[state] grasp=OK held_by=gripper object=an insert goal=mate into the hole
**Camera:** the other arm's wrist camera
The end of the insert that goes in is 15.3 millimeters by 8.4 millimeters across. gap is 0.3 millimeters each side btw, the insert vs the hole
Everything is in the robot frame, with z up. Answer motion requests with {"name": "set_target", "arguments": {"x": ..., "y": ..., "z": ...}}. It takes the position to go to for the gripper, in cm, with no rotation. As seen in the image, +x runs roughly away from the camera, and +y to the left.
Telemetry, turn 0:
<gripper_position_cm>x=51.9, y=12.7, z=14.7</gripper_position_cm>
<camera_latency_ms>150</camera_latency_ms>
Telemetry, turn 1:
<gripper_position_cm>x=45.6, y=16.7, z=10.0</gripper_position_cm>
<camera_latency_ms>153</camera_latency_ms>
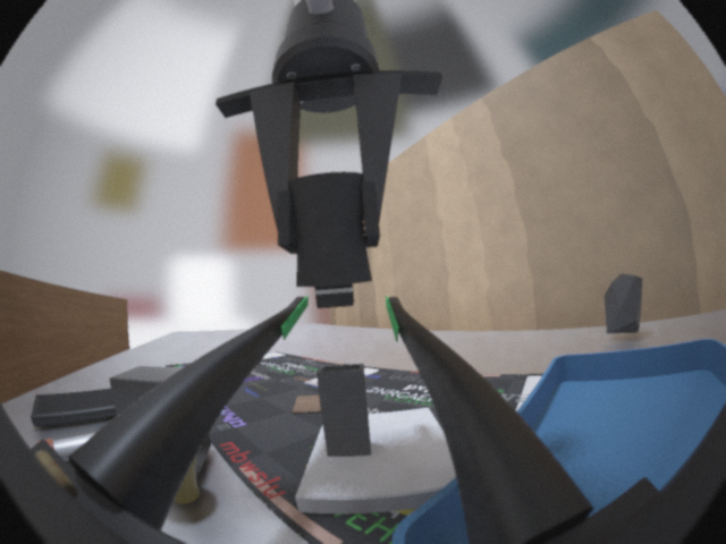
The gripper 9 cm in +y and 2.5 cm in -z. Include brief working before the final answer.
Now at x=45.6, y=16.7, z=10.0
Move by x=0.0, y=9.0, z=-2.5
x: 45.6 + 0.0 = 45.6
y: 16.7 + 9.0 = 25.7
z: 10.0 - 2.5 = 7.5
Answer: {"name": "set_target", "arguments": {"x": 45.6, "y": 25.7, "z": 7.5}}
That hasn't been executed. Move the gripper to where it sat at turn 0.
{"name": "set_target", "arguments": {"x": 51.9, "y": 12.7, "z": 14.7}}
